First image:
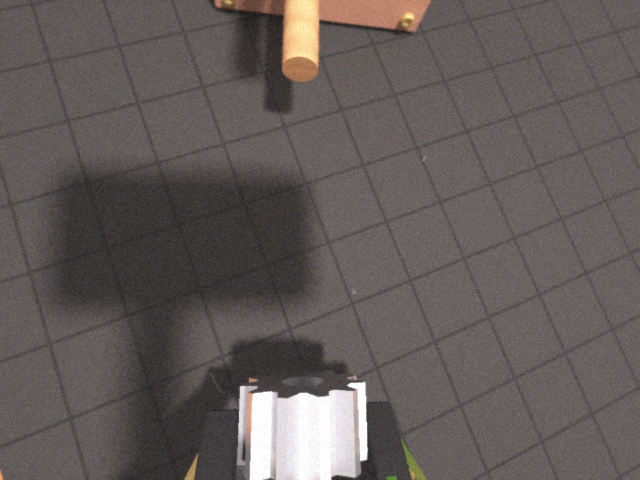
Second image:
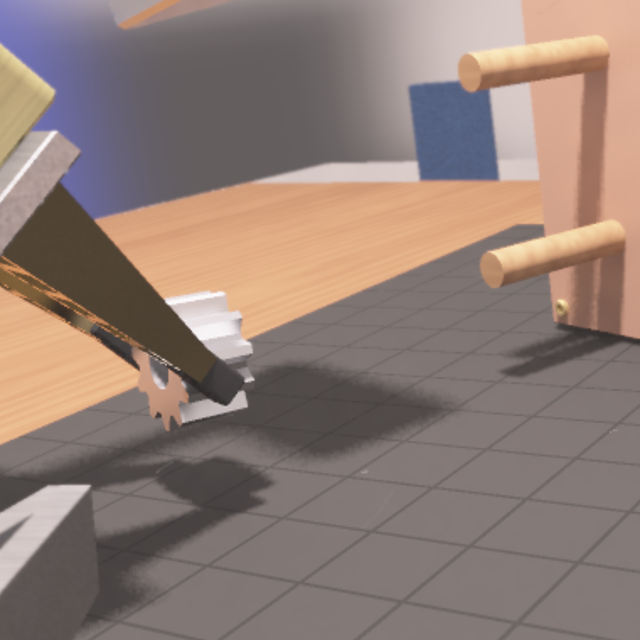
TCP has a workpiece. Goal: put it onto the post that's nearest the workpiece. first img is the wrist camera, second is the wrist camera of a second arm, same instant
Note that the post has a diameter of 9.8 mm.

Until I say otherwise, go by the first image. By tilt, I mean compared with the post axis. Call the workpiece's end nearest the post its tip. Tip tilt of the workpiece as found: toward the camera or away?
As found, the tip is tilted 4° away from the camera.
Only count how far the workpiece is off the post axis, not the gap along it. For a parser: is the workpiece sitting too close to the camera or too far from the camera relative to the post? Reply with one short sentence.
It is too far from the camera.
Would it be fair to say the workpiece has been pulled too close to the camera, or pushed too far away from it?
pushed
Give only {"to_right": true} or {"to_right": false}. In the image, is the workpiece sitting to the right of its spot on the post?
{"to_right": true}
